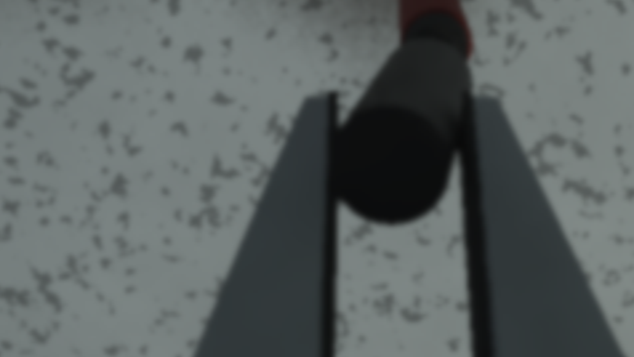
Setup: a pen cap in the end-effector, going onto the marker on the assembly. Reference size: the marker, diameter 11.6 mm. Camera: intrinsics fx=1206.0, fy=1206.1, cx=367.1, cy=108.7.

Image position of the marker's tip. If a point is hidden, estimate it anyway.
(439, 60)
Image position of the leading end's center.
(426, 84)
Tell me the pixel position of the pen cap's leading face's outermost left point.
(379, 83)
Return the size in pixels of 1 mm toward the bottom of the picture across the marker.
5.9
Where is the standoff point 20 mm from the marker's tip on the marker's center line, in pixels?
(444, 87)
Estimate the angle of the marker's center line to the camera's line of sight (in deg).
12°
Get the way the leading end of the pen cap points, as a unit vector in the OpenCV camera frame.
[0.14, -0.22, 0.97]
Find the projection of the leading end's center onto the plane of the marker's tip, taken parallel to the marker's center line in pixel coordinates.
(423, 59)
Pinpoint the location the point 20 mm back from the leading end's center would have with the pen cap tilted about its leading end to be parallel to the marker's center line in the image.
(430, 117)
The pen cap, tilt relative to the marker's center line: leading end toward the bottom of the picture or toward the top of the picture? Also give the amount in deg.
Down, 1°
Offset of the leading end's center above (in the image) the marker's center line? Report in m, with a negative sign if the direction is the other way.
0.0002
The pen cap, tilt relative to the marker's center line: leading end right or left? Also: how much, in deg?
Right, 7°
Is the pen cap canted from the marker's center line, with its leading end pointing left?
No
